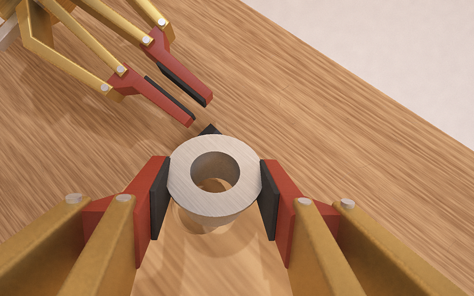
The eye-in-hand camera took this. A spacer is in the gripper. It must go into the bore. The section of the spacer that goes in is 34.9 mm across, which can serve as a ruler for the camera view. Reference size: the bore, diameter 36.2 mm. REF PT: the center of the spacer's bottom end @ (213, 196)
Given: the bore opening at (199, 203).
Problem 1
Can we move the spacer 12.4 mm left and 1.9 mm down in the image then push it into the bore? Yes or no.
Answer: No. Tilt the spacer's rear end 11.5 degrees left and 21.9 degrees down in the image, pivoting on its leading end. Then make that move, and guide it straight in.
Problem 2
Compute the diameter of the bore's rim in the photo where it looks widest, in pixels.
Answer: 61 px
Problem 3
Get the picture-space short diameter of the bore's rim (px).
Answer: 57 px
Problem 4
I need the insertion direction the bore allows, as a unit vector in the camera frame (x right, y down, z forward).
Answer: [0.12, 0.29, 0.95]
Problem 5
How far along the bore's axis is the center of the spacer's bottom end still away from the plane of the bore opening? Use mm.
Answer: 18.7 mm
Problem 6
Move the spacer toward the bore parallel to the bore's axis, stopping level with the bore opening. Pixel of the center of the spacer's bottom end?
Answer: (219, 200)
